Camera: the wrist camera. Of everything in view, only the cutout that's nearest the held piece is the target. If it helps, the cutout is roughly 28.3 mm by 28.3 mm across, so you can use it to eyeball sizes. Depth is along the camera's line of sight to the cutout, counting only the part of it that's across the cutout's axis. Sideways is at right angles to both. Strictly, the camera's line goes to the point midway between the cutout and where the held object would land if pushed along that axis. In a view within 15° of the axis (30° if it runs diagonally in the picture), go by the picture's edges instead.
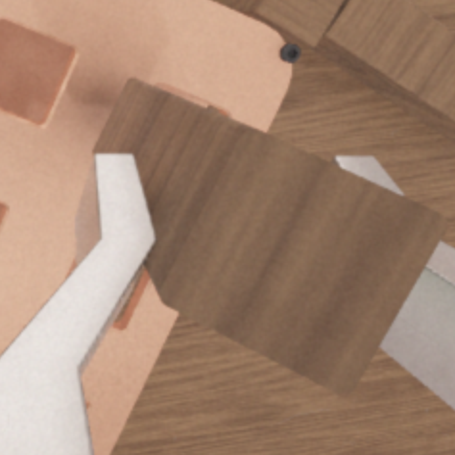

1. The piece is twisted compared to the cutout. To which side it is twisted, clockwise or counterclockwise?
Clockwise
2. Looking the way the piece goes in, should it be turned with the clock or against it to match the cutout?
Against it
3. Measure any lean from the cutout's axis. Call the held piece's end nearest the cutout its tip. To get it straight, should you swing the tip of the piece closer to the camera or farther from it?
closer
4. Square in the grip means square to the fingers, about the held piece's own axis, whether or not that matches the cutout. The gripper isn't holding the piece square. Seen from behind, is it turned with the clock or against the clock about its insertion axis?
It's turned with the clock.
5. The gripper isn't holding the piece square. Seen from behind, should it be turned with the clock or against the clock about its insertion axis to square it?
It should be turned against the clock.
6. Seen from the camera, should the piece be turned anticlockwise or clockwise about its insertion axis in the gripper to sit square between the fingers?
Anticlockwise
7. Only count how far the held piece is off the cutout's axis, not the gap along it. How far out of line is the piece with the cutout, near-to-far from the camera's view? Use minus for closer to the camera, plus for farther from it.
-16 mm
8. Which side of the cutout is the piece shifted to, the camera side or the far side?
The camera side, 16 mm.
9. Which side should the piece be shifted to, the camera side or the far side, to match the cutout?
The far side, 16 mm.
